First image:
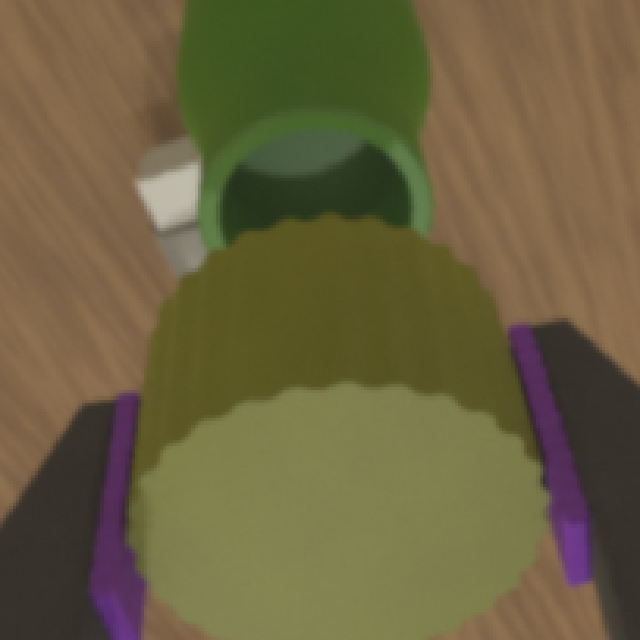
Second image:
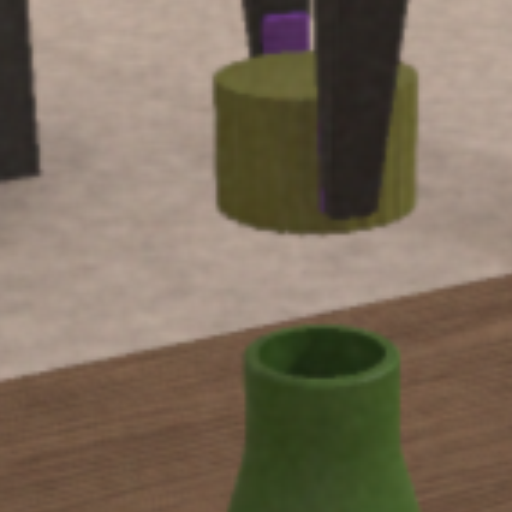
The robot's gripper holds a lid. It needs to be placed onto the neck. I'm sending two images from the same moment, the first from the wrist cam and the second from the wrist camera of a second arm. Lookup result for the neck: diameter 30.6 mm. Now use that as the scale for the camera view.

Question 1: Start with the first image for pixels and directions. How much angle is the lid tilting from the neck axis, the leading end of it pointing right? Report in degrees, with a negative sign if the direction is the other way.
0
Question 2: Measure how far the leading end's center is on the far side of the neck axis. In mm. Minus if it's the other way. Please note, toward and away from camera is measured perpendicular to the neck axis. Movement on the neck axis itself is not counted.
-1
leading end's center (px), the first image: (327, 363)
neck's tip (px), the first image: (315, 215)
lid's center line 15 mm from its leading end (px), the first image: (334, 463)
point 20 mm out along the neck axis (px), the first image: (323, 308)
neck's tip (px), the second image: (321, 352)
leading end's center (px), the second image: (315, 202)
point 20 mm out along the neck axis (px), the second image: (319, 256)
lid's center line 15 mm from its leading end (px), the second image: (315, 126)
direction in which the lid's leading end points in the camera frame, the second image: [0.03, 0.94, 0.35]
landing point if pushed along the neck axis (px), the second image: (317, 352)
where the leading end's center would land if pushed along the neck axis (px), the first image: (314, 211)
